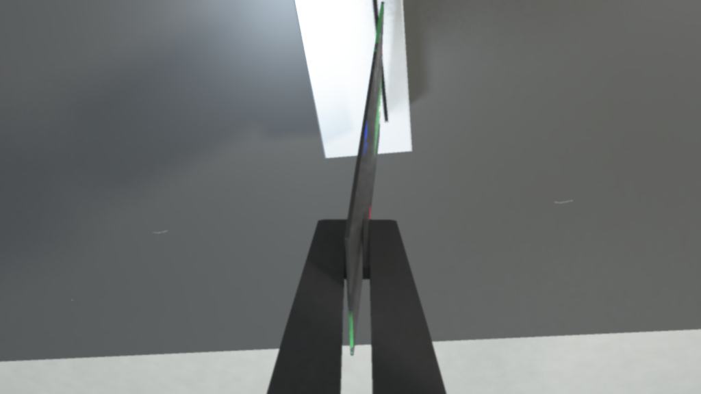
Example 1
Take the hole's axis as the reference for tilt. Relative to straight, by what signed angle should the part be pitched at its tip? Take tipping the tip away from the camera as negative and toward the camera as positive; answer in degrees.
-10°
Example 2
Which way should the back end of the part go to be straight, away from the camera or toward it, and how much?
Toward the camera, 10 degrees.
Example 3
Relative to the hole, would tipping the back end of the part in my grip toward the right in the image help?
Yes
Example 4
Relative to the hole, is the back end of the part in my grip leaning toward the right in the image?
No
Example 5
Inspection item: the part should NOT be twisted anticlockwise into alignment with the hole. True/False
False
